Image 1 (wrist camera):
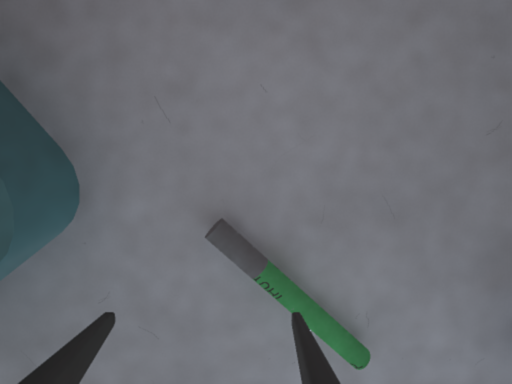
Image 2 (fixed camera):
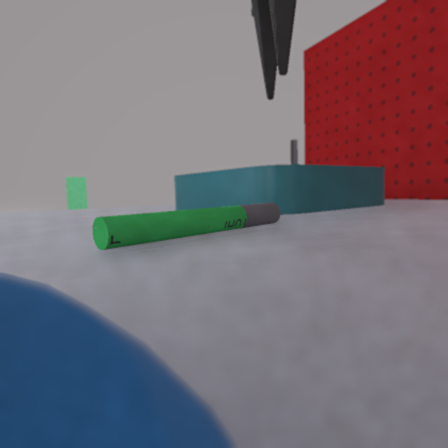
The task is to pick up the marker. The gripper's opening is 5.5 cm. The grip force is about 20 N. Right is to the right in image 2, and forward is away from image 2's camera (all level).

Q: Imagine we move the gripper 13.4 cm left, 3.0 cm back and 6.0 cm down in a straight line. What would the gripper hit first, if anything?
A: Nothing
